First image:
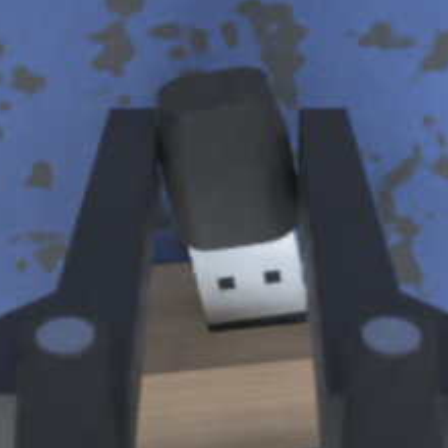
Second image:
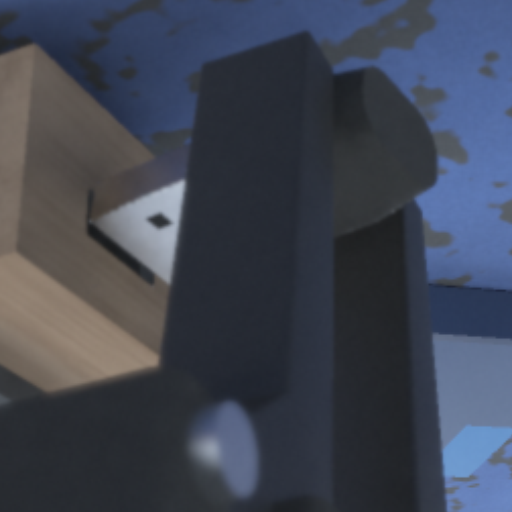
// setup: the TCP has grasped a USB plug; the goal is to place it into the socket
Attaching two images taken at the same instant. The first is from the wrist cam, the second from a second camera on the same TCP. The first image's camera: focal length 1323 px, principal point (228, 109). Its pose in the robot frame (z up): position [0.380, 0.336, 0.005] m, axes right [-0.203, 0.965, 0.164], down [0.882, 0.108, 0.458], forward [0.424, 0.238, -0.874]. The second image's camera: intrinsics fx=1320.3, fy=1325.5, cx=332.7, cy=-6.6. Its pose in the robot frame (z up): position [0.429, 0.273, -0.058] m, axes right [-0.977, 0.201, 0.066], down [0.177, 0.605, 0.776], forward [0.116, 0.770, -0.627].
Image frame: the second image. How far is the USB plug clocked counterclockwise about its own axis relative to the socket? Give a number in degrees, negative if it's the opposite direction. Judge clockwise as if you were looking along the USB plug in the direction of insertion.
-9
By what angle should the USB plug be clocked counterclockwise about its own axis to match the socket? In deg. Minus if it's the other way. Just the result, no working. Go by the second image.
9
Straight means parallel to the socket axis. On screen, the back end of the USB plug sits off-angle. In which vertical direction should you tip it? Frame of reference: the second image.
Down
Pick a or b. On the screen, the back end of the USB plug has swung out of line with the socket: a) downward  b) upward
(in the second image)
b
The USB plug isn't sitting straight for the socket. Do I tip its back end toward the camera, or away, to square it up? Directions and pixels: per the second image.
Away
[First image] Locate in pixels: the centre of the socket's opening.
(257, 315)
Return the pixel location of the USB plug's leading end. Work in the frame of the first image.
(257, 306)
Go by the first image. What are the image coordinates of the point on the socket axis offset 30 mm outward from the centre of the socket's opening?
(260, 87)
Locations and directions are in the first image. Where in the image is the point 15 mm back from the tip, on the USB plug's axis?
(235, 201)
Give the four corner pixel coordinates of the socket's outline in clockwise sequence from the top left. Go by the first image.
(202, 308), (303, 298), (312, 322), (208, 333)
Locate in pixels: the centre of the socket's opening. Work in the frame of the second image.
(121, 238)
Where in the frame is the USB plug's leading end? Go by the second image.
(133, 235)
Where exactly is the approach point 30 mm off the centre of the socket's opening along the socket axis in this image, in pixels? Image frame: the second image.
(418, 154)
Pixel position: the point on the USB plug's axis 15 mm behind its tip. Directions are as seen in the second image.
(262, 183)
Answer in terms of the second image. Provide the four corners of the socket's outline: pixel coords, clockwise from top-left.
(88, 187), (154, 243), (153, 288), (85, 233)
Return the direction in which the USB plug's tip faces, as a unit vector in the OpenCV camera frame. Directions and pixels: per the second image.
[-0.83, 0.38, 0.40]
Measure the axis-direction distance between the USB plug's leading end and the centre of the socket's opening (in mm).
1.2
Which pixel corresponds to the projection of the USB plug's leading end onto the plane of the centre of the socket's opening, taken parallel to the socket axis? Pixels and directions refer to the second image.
(121, 238)
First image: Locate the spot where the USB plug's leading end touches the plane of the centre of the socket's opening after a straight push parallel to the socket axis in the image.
(257, 315)
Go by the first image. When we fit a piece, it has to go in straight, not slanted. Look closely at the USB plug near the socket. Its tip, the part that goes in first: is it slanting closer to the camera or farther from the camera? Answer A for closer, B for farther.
B
